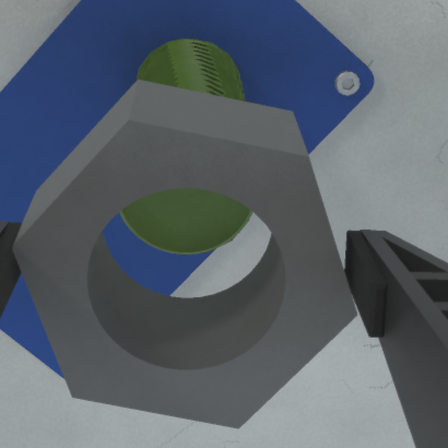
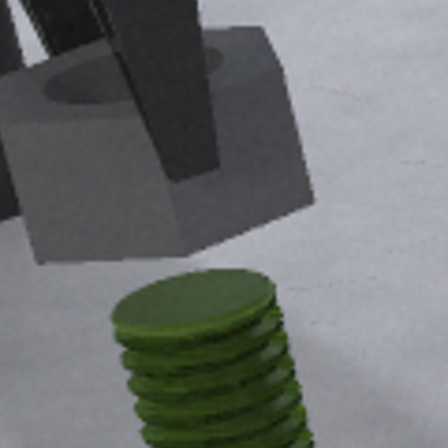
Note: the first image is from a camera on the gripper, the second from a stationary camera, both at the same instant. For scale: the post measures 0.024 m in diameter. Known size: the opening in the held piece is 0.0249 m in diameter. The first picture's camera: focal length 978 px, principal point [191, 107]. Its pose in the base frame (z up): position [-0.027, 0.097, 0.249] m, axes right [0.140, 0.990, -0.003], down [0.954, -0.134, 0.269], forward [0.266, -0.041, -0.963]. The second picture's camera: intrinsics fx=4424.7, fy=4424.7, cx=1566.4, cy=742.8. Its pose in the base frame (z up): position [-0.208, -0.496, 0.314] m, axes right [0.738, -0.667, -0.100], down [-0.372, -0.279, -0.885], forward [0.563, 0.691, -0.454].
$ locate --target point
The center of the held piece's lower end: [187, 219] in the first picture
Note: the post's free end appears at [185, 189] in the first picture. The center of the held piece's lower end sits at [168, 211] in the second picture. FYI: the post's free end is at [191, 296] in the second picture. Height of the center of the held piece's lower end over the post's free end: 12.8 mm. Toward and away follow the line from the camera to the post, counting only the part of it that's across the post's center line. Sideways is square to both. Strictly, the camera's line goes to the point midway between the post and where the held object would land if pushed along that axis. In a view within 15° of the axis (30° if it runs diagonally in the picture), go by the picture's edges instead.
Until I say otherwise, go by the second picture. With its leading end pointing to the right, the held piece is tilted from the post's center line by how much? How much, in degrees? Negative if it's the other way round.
0
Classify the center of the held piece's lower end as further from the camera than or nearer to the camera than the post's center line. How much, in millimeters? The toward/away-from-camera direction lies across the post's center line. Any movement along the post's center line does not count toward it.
0 mm
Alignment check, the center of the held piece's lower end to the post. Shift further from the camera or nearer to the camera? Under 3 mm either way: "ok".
ok
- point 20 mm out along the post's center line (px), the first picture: [184, 239]
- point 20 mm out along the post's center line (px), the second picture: [157, 164]
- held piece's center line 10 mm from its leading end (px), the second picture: [151, 144]
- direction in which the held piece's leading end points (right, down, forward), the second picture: [0.10, 0.89, 0.45]
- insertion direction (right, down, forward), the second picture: [0.10, 0.89, 0.45]
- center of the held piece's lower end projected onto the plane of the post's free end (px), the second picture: [190, 296]
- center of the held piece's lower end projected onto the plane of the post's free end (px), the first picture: [187, 188]
